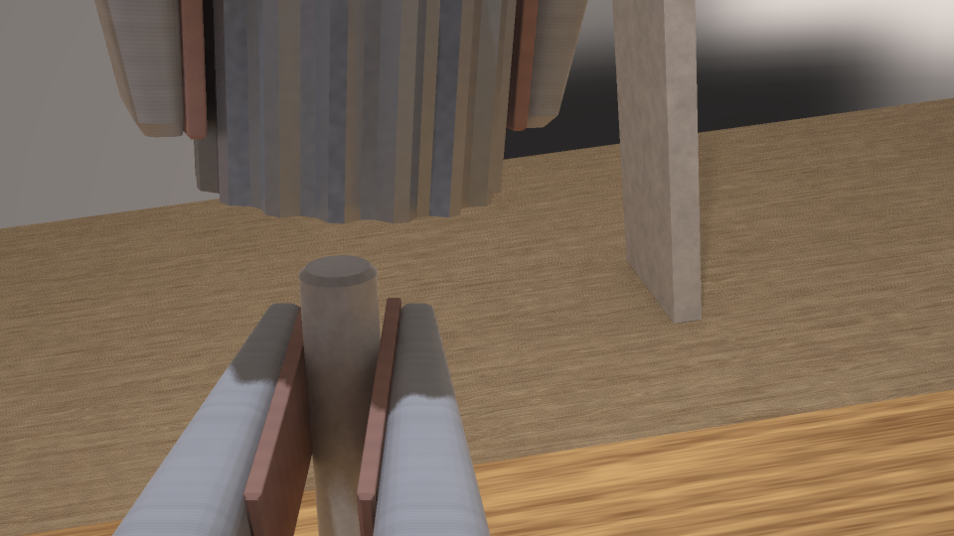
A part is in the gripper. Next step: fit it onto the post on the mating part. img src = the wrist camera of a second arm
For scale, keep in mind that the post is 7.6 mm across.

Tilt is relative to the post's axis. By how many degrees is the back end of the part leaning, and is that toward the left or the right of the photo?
4°, toward the right.
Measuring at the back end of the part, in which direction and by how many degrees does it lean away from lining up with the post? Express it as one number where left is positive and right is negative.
-4°
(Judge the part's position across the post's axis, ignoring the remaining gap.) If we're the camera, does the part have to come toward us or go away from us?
away from us
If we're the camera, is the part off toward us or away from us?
toward us
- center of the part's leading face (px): [351, 179]
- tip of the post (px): [337, 266]
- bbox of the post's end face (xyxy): [305, 255, 369, 277]
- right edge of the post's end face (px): [369, 264]
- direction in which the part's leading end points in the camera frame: [-0.07, 0.94, 0.34]
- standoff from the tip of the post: 9.2 mm
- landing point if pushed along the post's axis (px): [356, 272]
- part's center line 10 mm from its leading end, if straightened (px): [345, 67]
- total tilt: 4°
